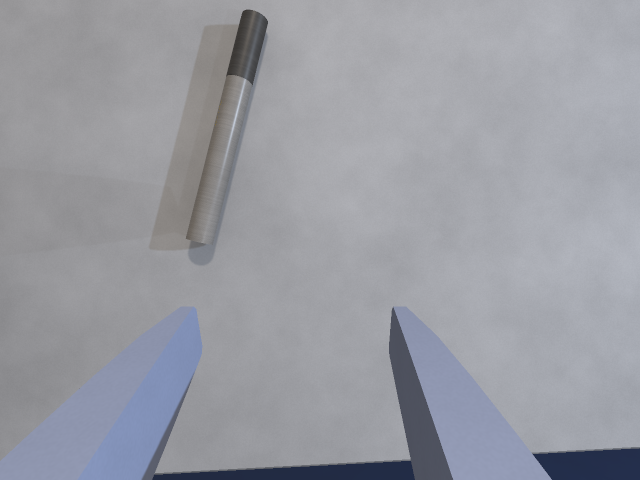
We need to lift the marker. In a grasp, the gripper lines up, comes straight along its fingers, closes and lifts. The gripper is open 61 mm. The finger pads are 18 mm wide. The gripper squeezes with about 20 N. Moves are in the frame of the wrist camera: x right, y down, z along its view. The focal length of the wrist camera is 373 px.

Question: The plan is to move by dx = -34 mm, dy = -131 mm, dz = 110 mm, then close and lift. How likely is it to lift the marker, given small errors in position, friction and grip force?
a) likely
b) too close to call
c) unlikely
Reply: a
